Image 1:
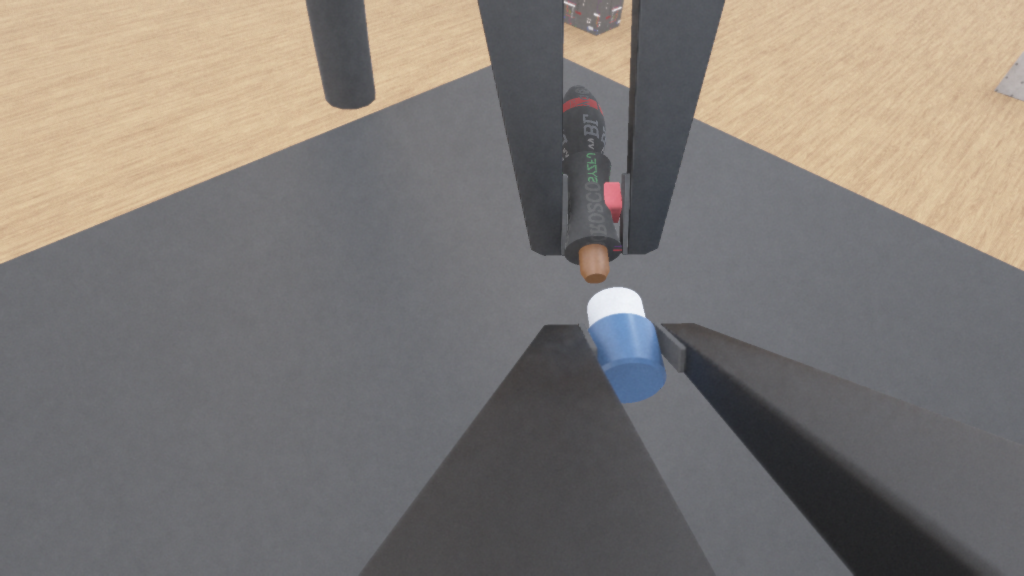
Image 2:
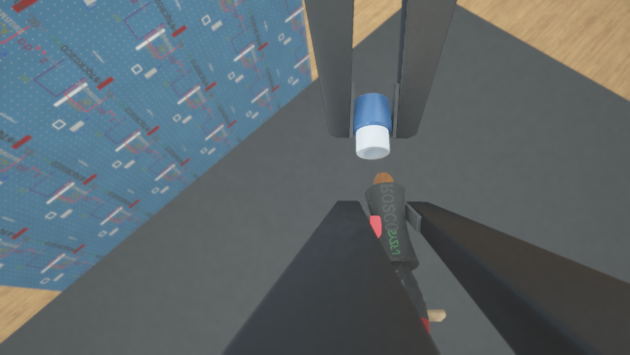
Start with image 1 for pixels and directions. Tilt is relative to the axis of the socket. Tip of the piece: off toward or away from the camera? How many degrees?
Away, 18°
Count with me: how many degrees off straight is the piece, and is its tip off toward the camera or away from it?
18 degrees, away from the camera.
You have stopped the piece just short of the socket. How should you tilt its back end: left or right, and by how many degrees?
Left, 3°
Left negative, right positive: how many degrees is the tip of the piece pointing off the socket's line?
-3°
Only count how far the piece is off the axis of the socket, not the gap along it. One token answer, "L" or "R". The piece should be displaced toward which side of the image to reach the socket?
R
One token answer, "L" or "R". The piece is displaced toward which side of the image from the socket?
L
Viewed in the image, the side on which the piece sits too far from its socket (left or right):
Left
